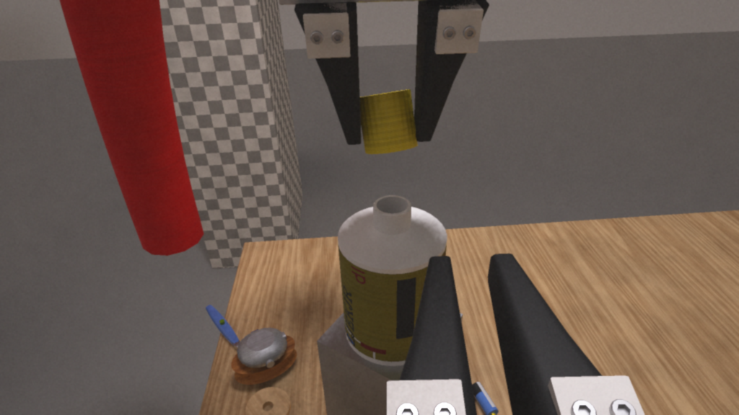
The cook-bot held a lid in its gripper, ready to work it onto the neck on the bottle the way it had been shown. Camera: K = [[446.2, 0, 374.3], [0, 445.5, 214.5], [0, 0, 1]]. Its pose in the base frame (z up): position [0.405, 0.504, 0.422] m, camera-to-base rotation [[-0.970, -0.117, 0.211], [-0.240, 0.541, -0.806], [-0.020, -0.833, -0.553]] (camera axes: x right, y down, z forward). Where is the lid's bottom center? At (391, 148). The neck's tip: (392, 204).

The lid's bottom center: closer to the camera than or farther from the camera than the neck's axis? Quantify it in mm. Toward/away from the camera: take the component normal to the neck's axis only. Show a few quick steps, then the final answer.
Bottom at (391, 148), neck at (392, 204)
Gap along the axis ≈ 30.9 mm
Pushed straight on, it lands at (391, 200)
Its miss has a component of 4.8 px farther from the camera
Scale that way ≈ 0.97 px/mm
Offset = 4.8 / 0.97 = 4.9 mm
Answer: 4.9 mm farther

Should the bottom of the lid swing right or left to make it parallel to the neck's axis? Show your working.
Bottom at (391, 148)
20 mm back along its center line: (385, 109)
If it were straight, that would be at (391, 111)
The difference has a component of 5.8 px left
At about 2.02 px/mm, that's 5.8 / 2.02 = 2.9 mm
Its back end leans asin(2.9 / 20) = 8° that way, so its bottom points right
Answer: left

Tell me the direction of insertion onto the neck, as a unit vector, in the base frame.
[0.00, 0.00, -1.00]

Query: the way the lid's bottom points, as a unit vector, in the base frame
[-0.20, 0.27, -0.94]

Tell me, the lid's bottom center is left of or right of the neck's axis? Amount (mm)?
0.4 mm left

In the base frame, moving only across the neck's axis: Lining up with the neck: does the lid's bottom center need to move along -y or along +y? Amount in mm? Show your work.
Move right ≈ 0.4 mm, along [-0.98, -0.21, 0.00]
Move farther from the camera ≈ -5.0 mm, along [0.21, -0.98, 0.00]
y: 0.4 × -0.21 + -5.0 × -0.98 = 4.8 mm
Answer: 4.8 mm +y

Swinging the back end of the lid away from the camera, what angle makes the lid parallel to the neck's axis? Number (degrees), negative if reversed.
-18

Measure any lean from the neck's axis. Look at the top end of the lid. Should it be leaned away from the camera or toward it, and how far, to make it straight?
Toward the camera, 18 degrees
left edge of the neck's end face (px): (373, 204)
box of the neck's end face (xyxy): [373, 195, 410, 214]
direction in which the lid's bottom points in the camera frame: [0.15, 0.95, 0.27]
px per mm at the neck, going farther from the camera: 1.0
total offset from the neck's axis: 5.0 mm
